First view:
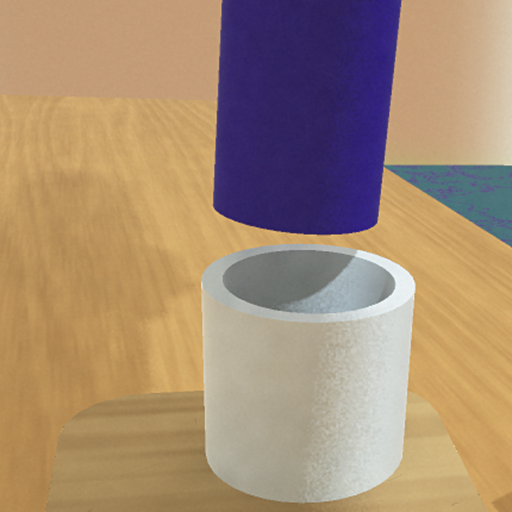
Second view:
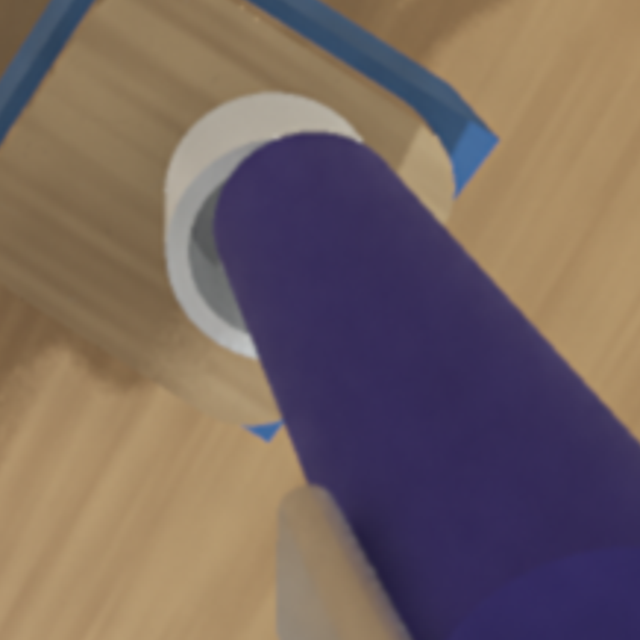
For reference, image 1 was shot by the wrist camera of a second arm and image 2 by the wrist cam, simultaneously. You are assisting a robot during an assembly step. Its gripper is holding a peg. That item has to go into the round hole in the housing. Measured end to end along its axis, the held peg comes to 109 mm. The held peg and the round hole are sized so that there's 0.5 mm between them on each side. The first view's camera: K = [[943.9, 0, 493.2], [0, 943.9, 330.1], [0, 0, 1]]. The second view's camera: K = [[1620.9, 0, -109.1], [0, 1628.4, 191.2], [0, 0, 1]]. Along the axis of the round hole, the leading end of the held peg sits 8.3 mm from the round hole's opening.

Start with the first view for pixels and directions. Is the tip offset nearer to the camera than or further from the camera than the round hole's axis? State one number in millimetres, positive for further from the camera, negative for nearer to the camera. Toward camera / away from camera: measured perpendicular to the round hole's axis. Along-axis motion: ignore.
6.0
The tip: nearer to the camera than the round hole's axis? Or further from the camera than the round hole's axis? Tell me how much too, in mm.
6.0 mm further
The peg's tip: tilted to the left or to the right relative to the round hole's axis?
left
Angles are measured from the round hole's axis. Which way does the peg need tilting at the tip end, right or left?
Right
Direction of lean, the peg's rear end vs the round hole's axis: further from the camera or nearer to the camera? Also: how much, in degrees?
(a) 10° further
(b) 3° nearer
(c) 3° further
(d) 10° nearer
c
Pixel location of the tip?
[296, 211]
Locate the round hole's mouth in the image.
[310, 279]
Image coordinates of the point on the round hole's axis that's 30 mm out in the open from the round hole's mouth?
[316, 67]
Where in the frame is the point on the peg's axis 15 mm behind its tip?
[304, 107]
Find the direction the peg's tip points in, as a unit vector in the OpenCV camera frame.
[-0.15, 0.93, 0.35]
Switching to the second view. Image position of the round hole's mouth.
[284, 251]
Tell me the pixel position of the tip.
[310, 224]
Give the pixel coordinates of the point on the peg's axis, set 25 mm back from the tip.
[348, 287]
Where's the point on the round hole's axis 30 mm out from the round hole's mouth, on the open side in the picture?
[304, 329]
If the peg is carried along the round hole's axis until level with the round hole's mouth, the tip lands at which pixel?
[304, 206]
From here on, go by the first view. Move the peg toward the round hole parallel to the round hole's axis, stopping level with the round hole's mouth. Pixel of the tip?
[296, 263]
